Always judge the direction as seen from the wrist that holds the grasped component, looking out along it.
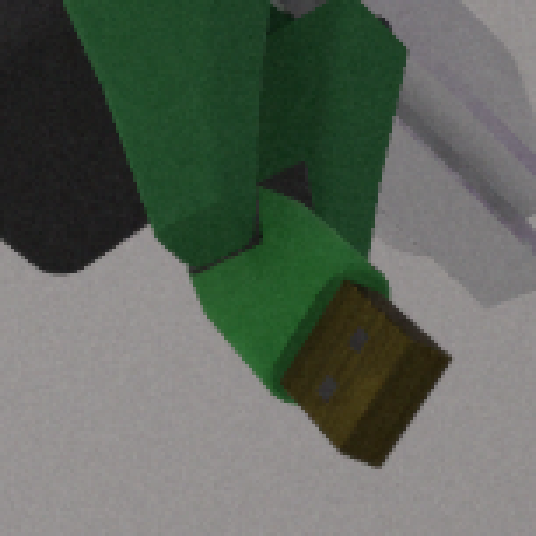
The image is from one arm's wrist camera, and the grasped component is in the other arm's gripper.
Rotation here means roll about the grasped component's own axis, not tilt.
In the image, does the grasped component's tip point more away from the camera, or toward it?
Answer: Toward

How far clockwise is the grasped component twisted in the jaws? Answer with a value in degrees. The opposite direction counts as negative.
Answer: +17
